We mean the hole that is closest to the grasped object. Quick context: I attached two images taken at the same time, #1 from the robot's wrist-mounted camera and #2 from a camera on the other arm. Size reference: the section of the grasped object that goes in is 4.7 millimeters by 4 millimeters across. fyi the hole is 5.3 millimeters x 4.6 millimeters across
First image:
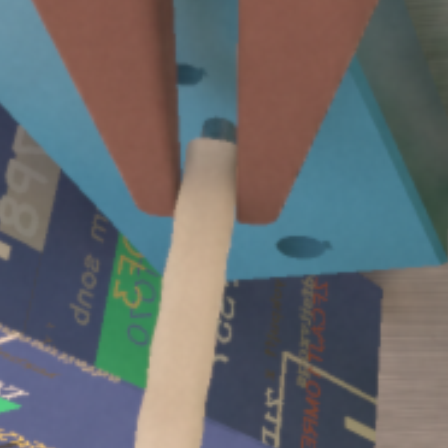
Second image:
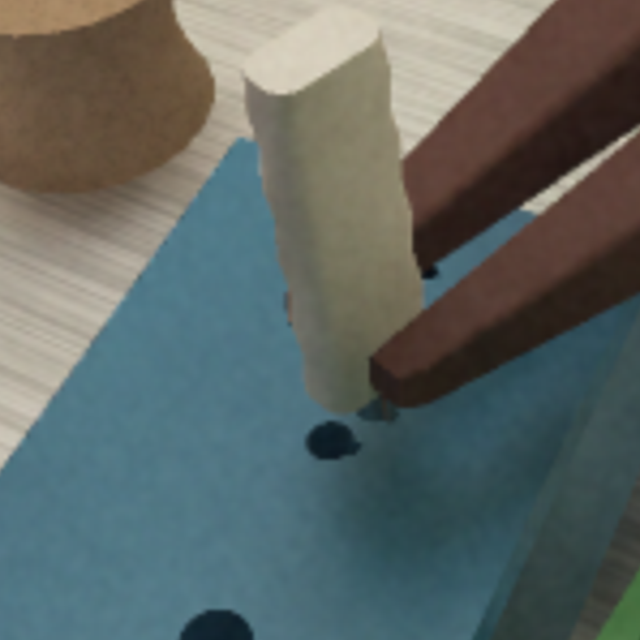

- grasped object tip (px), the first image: (219,126)
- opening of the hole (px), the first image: (184,74)
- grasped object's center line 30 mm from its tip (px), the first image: (181,362)
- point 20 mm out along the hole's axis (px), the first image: (161,213)
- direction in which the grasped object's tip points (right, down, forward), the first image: [0.14, -0.88, 0.45]
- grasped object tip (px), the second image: (375,405)
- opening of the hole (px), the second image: (330,440)
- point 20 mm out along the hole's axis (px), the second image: (309,293)
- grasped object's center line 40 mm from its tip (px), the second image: (315,70)
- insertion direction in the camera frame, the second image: [0.10, 0.78, 0.62]
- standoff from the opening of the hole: 8.2 mm
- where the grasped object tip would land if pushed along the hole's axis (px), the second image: (382,463)
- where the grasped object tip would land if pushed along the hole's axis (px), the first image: (227,71)
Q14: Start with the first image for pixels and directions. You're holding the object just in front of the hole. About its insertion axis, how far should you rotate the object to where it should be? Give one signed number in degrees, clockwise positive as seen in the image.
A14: -26.0°
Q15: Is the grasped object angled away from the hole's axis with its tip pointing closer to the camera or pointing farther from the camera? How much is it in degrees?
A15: closer, 2.1°
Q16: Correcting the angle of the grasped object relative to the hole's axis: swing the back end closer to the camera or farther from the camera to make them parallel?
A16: closer
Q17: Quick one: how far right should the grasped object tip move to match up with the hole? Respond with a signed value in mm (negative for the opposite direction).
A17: -5.3
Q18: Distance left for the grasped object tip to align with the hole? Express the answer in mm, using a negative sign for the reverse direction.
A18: 5.3
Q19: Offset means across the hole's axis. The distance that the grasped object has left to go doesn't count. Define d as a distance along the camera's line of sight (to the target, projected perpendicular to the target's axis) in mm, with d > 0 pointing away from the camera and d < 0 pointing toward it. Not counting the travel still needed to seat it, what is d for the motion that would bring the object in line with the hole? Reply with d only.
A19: 2.1
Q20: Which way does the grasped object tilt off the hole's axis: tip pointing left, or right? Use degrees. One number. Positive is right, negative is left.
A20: 0.9
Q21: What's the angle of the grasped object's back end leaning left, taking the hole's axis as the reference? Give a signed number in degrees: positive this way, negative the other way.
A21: 0.9
